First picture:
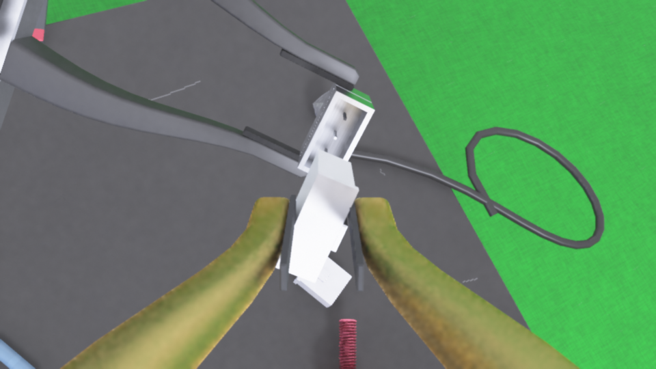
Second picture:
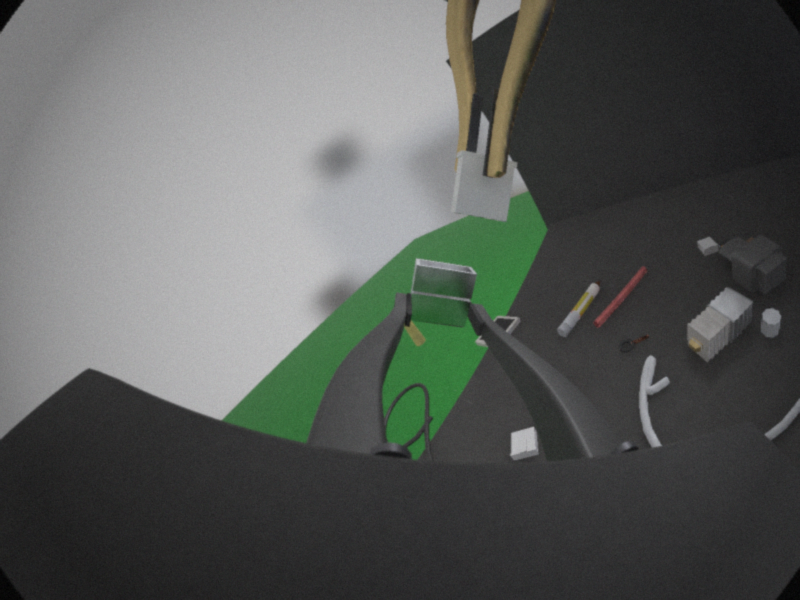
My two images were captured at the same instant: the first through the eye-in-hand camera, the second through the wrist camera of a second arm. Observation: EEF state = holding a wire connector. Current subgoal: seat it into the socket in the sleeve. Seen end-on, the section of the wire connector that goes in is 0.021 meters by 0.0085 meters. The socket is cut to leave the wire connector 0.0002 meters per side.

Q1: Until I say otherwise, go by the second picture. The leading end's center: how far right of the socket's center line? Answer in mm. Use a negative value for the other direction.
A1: 9.3
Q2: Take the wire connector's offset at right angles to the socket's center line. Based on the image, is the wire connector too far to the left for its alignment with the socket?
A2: No
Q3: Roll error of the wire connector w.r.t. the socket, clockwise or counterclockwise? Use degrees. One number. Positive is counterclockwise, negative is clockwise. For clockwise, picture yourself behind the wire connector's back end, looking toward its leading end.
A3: 2.9
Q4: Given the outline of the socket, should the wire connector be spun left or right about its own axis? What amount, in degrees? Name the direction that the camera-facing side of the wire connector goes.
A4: Left, 2.9 deg
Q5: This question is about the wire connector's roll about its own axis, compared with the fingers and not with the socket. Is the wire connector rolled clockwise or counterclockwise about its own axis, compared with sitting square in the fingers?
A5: Clockwise
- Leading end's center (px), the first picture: (317, 193)
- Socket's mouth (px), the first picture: (335, 139)
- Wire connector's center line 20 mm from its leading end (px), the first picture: (316, 222)
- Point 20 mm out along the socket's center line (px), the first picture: (336, 158)
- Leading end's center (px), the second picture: (478, 216)
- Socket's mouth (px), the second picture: (445, 266)
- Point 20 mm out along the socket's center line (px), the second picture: (454, 217)
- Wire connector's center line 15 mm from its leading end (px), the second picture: (483, 179)
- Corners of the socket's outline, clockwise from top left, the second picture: (419, 259), (468, 267), (472, 272), (420, 264)
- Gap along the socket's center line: 22.3 mm
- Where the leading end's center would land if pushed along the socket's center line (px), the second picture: (468, 269)
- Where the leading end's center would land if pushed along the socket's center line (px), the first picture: (318, 167)
